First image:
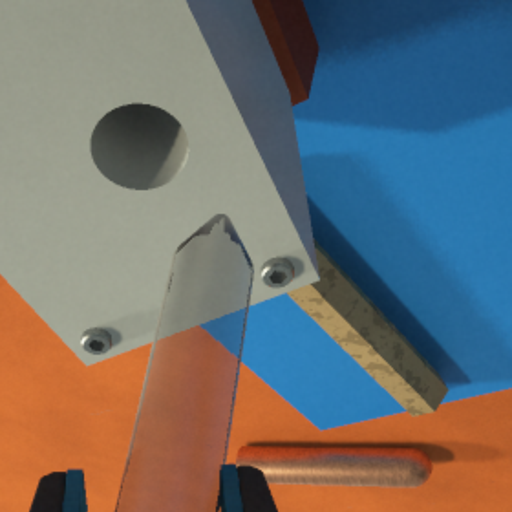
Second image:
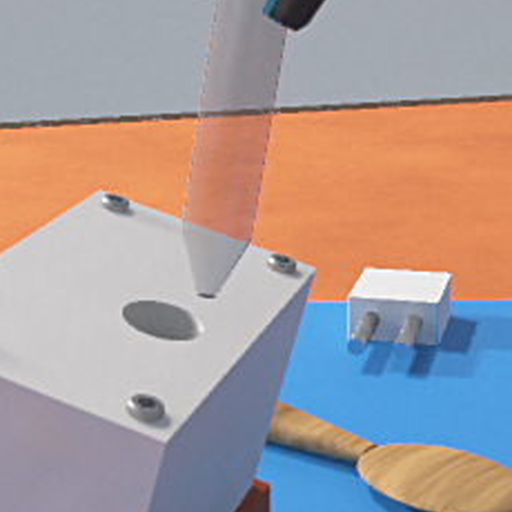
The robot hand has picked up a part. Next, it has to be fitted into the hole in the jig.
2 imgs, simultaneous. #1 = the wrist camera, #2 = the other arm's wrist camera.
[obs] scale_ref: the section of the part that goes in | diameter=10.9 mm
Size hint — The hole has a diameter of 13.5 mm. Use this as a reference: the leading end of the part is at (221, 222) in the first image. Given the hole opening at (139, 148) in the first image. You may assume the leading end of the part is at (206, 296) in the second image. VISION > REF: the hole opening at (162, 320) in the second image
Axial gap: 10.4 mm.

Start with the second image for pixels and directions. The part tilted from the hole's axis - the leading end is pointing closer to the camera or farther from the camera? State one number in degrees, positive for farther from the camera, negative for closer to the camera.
-10.3
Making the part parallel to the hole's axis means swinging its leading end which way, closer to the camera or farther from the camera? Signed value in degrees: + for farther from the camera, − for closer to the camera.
10.3
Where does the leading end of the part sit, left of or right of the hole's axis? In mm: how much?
5.7 mm right
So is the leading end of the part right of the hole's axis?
yes
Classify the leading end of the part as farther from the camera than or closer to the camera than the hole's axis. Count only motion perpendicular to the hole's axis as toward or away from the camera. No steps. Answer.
closer
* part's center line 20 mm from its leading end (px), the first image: (202, 325)
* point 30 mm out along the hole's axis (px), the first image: (145, 314)
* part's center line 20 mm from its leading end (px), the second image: (226, 167)
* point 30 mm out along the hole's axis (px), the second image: (205, 148)
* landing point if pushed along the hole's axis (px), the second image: (190, 355)
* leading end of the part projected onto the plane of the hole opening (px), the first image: (216, 170)
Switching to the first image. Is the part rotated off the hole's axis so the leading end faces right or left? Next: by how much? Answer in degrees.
10.5 degrees right
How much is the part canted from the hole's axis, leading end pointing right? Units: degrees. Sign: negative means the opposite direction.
10.5
